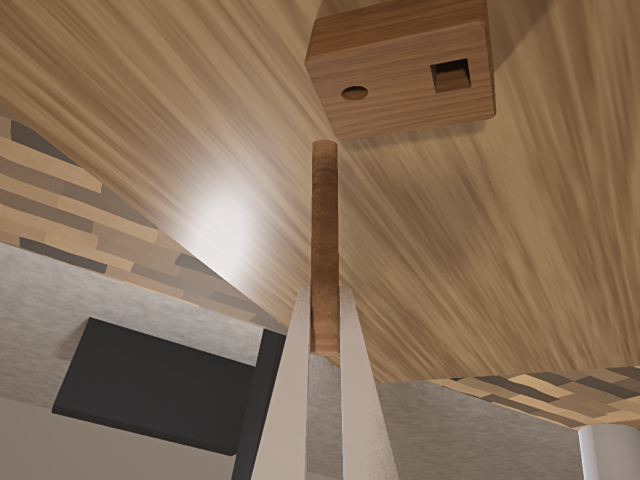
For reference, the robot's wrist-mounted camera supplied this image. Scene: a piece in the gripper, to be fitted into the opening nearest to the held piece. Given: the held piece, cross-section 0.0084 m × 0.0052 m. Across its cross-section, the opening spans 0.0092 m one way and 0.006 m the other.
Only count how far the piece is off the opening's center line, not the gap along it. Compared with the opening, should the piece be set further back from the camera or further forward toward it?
Further forward
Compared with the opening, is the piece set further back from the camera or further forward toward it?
Further back
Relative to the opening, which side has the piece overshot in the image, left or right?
Left
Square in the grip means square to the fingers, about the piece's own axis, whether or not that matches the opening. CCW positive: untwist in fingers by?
+7°
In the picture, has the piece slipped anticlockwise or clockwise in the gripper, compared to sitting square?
clockwise
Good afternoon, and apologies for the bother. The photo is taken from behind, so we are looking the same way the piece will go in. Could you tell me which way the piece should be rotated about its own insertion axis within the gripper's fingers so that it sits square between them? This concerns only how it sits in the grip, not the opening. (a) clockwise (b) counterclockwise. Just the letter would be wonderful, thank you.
b
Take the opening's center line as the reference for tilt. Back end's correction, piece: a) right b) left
b
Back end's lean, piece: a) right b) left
a
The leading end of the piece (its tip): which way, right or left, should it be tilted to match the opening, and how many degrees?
Right, 8°
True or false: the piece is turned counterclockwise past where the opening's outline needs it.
False
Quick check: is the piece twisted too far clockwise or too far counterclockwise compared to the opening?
clockwise
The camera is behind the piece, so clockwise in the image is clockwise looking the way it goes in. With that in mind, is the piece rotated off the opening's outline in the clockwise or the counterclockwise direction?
It's rotated off in the clockwise direction.
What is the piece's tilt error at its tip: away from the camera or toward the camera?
The tip is off by 8° toward the camera.
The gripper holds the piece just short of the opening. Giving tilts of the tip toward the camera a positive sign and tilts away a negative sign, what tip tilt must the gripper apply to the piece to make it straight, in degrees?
-8°
